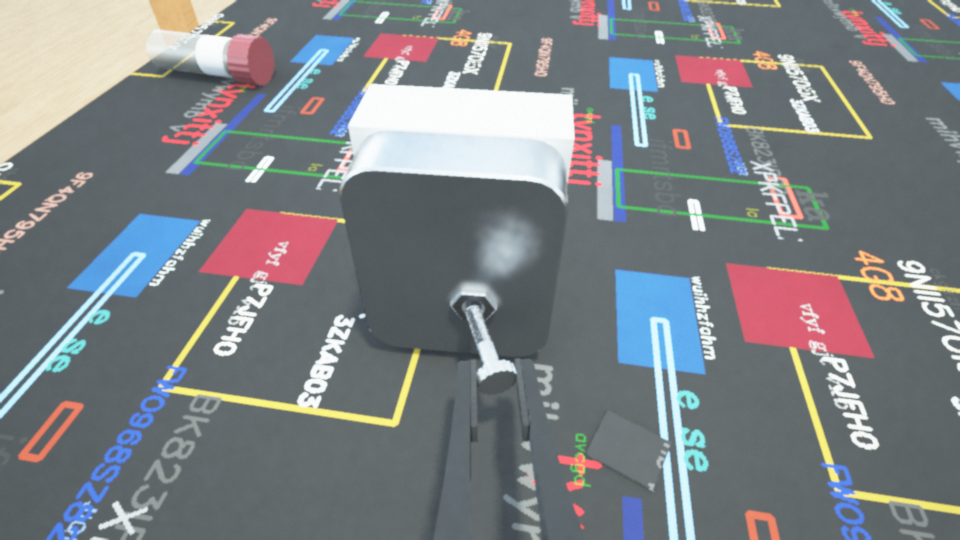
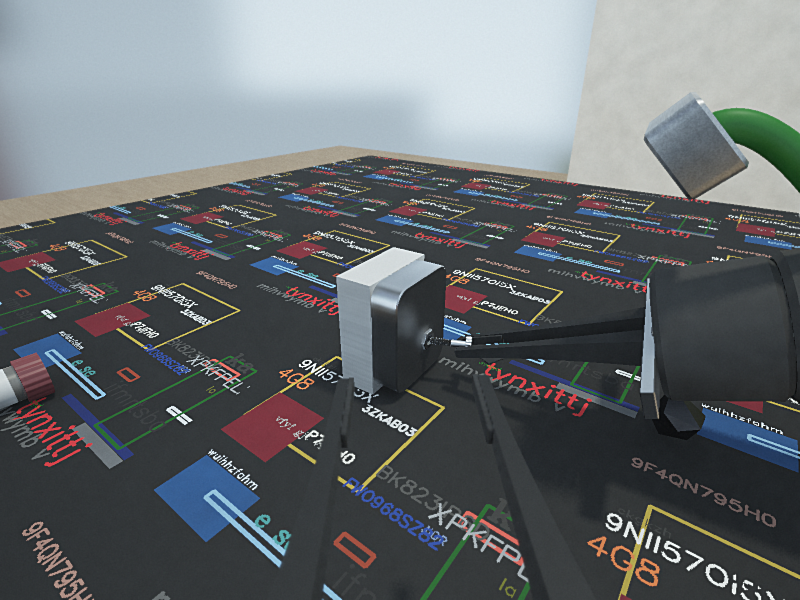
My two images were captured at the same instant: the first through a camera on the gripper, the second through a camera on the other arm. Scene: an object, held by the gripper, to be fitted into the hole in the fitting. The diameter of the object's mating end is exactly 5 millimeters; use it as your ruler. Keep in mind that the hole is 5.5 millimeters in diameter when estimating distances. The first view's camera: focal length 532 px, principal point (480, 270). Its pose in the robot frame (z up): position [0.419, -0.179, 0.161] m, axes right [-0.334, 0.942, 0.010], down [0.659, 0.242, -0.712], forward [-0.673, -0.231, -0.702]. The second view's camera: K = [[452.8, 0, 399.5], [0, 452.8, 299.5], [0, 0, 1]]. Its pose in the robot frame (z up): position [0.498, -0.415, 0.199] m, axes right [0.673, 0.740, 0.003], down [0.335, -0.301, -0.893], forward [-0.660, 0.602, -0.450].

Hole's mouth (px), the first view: (473, 308)
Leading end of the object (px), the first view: (472, 310)
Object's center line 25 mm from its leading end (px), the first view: (495, 374)
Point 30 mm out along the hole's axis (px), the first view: (462, 387)
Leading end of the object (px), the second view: (430, 340)
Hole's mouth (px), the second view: (429, 339)
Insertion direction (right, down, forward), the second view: [-0.83, -0.25, 0.49]
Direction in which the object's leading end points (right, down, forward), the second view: [-0.98, -0.11, 0.19]
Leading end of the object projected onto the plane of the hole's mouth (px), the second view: (429, 339)
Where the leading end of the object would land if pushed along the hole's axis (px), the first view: (472, 308)

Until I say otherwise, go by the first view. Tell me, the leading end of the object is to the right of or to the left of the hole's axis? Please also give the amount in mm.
Left, 0.2 mm

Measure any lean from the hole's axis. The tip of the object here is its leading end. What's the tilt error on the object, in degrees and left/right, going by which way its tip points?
21.1° left

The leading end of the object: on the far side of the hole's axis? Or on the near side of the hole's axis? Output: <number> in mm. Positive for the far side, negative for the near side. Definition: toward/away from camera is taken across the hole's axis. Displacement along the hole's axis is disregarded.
0.0
